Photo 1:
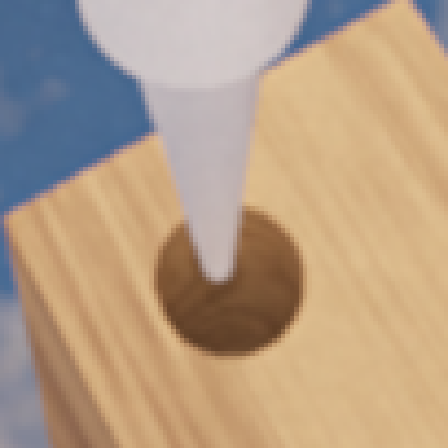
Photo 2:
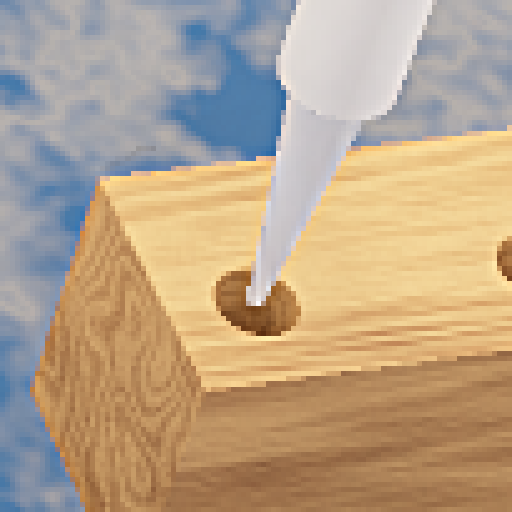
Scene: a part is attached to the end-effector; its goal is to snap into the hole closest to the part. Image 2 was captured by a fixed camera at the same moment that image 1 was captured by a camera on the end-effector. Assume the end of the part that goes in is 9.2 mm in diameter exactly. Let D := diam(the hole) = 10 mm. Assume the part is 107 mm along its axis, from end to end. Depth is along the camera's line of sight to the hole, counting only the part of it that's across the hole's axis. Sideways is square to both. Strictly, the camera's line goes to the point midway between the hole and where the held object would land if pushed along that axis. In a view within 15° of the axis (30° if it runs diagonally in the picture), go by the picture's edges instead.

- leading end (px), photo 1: (217, 266)
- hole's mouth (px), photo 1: (229, 279)
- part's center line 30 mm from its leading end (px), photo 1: (198, 36)
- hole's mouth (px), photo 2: (256, 302)
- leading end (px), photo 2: (255, 299)
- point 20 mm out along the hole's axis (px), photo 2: (300, 184)
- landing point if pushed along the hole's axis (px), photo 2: (252, 306)
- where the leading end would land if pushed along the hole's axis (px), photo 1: (218, 274)
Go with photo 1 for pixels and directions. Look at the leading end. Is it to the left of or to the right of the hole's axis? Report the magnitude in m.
left, 0.0007 m
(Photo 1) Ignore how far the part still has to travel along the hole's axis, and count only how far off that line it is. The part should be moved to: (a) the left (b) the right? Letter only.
b
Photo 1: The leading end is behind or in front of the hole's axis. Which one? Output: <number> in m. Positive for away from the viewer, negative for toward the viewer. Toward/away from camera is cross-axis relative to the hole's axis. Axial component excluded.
+0.0004
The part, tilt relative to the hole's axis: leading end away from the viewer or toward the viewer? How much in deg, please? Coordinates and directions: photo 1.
0 degrees
